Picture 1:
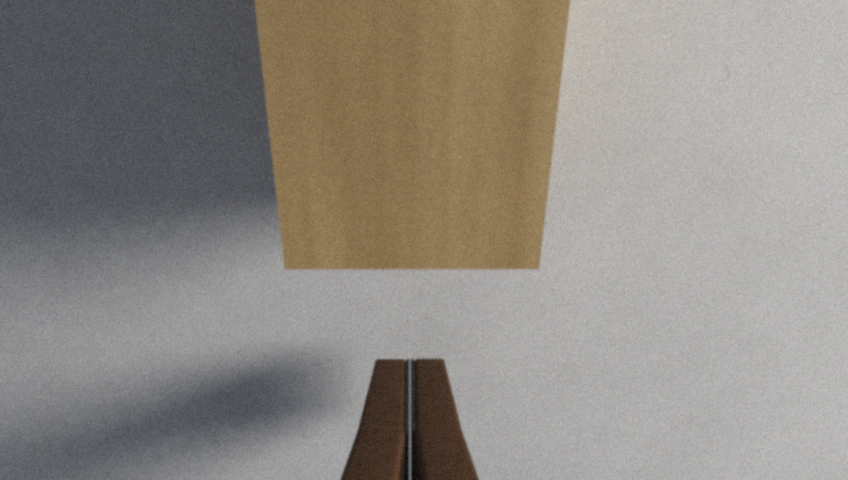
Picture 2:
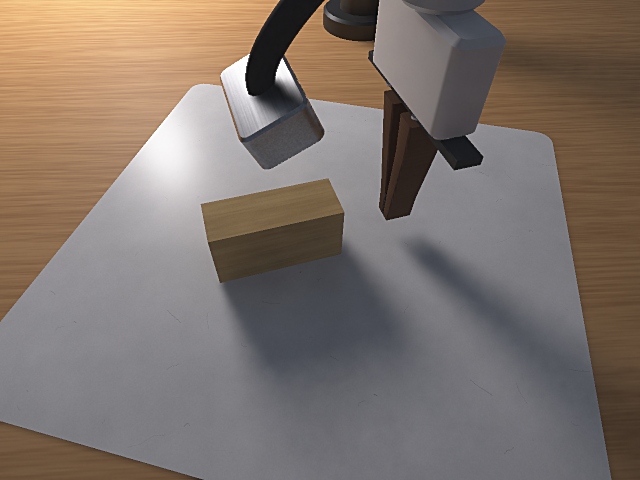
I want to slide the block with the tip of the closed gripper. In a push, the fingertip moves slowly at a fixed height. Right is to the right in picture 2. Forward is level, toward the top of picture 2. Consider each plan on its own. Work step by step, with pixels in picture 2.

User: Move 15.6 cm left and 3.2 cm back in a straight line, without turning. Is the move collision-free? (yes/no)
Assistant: Path of the gripper's tip: [394, 210] to [167, 243]
Height above the table: 1.4 cm to 1.4 cm
After 3.6 cm, a finger hits the block at [339, 201].
Answer: no

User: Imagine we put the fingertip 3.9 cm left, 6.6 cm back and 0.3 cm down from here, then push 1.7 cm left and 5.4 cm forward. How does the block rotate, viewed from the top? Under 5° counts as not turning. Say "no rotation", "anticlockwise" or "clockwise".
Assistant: Center of mass: [274, 230]
Path: [343, 290] to [317, 225]
Looking along the push, its line passes 3.1 cm right of the center of mass.
Pushing on the right turns it counterclockwise.
Answer: anticlockwise
